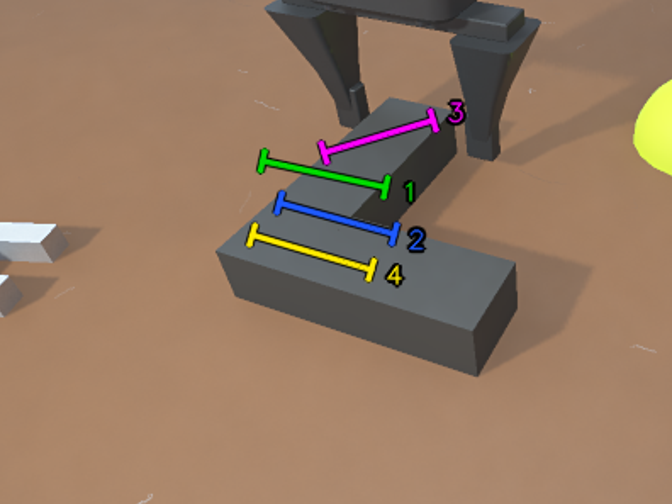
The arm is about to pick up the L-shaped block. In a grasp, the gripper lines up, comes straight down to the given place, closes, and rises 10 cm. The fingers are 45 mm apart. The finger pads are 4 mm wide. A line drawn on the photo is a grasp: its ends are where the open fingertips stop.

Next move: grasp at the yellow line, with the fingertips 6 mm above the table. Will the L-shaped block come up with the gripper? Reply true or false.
false
